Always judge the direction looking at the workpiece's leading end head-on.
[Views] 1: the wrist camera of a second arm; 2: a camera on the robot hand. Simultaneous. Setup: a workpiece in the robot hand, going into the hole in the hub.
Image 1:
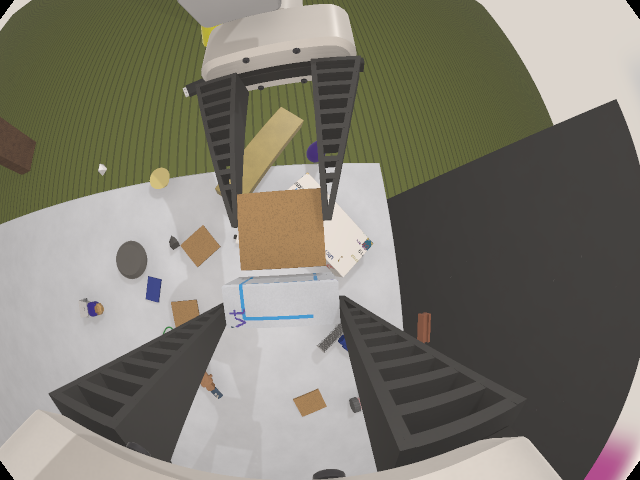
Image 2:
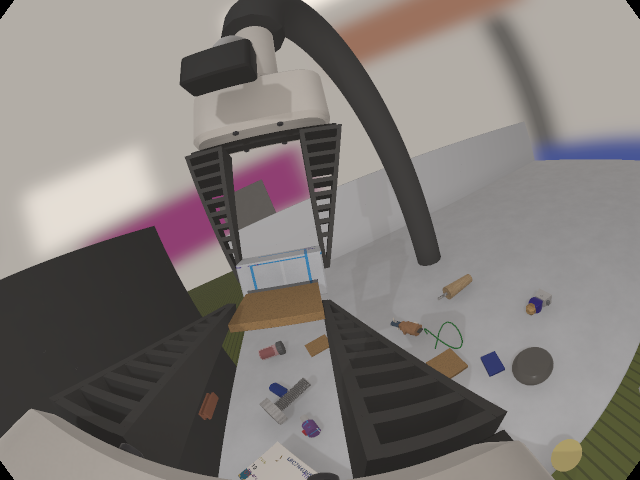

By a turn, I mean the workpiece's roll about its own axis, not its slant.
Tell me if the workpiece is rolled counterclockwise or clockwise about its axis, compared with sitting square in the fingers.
Clockwise

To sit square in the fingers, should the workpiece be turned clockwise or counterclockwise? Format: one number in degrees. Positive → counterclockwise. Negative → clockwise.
7.4
